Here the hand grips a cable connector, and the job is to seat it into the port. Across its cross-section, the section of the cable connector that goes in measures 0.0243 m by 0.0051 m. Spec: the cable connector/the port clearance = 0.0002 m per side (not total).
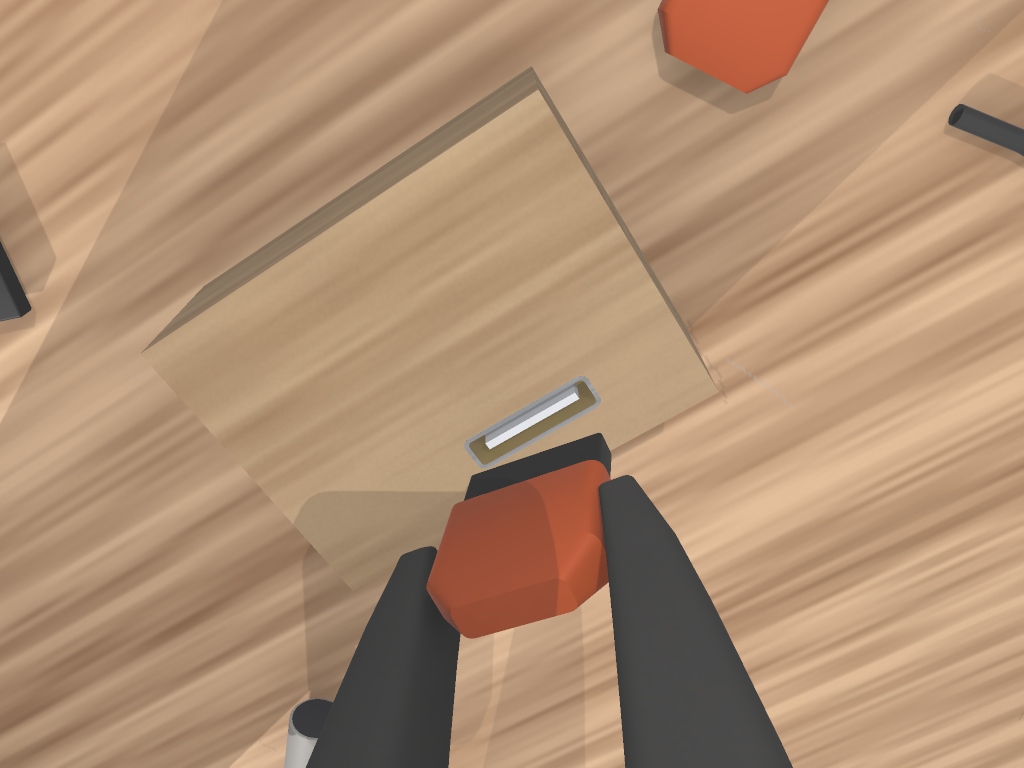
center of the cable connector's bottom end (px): (540, 465)
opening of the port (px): (531, 423)
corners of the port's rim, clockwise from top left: (467, 444), (582, 378), (598, 402), (483, 466)
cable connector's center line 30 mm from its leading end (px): (518, 579)
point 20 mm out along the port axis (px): (535, 480)
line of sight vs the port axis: 28°
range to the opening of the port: 16.2 cm
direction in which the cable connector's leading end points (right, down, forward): [0.13, -0.45, 0.89]
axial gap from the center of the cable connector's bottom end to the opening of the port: 14.0 mm
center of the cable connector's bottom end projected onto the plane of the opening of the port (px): (537, 426)
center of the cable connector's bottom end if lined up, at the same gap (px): (534, 462)

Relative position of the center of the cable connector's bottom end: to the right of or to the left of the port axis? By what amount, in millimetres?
right, 0.9 mm

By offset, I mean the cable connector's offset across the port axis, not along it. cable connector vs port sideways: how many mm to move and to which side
0.9 mm, left

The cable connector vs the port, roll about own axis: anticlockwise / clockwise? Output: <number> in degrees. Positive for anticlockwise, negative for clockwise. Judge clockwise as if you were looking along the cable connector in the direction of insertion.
-7

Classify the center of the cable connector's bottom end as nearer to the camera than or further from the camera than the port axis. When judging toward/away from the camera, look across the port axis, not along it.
further

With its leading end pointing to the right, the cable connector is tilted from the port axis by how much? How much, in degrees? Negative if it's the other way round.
+8

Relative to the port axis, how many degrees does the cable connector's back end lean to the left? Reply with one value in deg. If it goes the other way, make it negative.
+8

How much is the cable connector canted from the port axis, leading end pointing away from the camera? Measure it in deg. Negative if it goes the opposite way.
-1

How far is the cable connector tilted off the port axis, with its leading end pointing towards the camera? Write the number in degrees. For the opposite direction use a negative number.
+1

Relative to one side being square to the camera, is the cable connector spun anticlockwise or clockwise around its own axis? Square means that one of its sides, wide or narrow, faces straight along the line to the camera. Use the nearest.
anticlockwise
